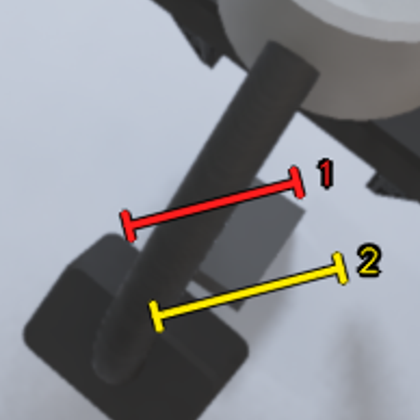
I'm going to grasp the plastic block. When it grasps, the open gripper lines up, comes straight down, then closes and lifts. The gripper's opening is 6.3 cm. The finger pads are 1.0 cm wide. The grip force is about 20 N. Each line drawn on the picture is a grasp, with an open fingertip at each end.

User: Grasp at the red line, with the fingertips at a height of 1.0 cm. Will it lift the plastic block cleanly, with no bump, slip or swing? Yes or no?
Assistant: No
